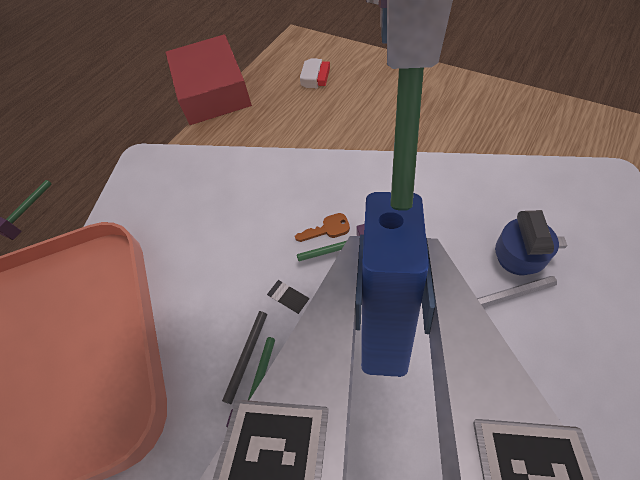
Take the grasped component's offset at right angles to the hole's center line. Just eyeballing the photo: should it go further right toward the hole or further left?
It should go further left.
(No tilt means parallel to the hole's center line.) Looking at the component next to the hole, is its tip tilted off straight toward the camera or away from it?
Its tip is tilted off toward the camera.
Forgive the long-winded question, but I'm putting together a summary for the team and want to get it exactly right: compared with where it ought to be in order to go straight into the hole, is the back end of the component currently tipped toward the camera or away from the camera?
Away
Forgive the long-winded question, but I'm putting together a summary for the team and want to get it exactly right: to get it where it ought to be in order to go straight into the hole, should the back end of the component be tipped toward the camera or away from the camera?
Toward
